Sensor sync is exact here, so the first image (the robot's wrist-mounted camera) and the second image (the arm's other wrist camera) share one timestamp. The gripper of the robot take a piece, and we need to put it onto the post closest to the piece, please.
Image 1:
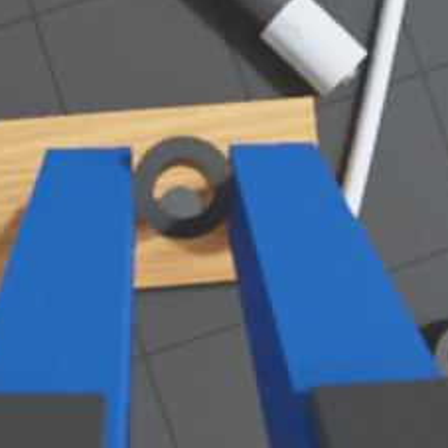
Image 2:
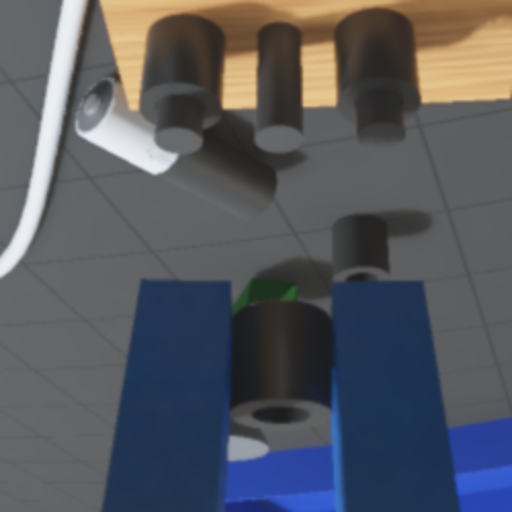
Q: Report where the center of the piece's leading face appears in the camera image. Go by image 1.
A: (181, 194)

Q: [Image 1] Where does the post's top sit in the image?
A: (179, 207)

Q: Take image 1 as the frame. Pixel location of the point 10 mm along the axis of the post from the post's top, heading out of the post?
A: (181, 204)

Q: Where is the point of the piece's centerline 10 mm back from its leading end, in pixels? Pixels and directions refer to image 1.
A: (182, 190)

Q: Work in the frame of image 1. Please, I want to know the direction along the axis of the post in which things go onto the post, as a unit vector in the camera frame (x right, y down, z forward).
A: [-0.01, 0.10, 0.99]

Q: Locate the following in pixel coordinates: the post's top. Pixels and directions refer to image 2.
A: (279, 139)

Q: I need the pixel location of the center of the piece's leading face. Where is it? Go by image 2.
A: (281, 318)

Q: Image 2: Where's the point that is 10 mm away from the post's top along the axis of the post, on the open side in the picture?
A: (279, 188)

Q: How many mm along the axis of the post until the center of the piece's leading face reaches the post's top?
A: 33.6 mm

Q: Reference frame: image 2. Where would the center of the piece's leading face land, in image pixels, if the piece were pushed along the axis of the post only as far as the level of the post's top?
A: (282, 141)

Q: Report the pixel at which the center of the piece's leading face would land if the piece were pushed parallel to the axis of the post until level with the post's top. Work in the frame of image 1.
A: (177, 204)

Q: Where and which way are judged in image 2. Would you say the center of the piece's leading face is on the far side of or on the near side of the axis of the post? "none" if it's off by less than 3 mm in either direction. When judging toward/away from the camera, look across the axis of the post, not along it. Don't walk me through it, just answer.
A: none
